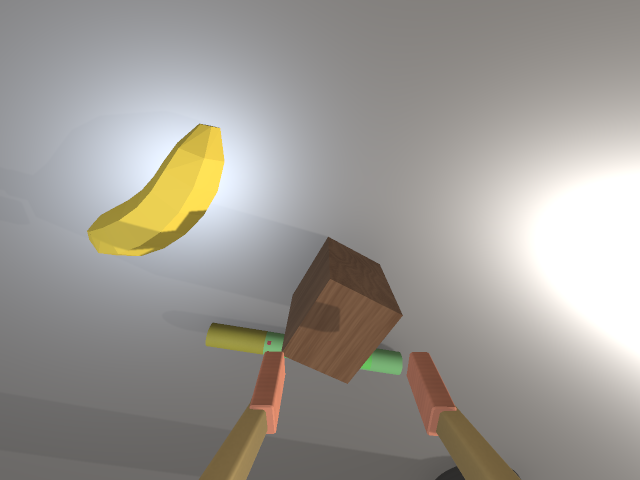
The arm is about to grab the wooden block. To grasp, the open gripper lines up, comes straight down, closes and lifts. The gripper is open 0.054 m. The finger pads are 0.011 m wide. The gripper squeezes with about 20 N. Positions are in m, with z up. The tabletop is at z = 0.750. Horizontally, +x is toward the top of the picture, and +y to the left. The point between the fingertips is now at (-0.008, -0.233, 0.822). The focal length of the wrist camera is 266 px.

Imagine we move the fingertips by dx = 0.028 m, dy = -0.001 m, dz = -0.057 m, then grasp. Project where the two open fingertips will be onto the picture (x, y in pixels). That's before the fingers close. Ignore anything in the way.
(297, 253) and (386, 253)

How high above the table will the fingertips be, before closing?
0.015 m

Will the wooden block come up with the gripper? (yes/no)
no

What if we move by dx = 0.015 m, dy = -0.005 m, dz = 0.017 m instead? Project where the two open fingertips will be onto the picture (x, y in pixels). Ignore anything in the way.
(291, 368) and (441, 369)

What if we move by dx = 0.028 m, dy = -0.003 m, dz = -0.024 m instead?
(295, 280) and (406, 281)

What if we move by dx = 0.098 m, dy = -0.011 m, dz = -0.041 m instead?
(310, 125) and (430, 125)

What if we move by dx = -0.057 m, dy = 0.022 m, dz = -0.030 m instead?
(259, 394) and (346, 395)

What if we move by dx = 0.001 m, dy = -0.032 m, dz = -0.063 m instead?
(345, 287) and (427, 287)

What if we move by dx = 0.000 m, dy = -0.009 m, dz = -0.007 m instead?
(306, 352) and (423, 353)

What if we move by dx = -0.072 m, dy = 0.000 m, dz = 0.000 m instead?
(290, 466) and (391, 468)

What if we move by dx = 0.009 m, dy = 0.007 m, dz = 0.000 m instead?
(268, 347) and (394, 348)
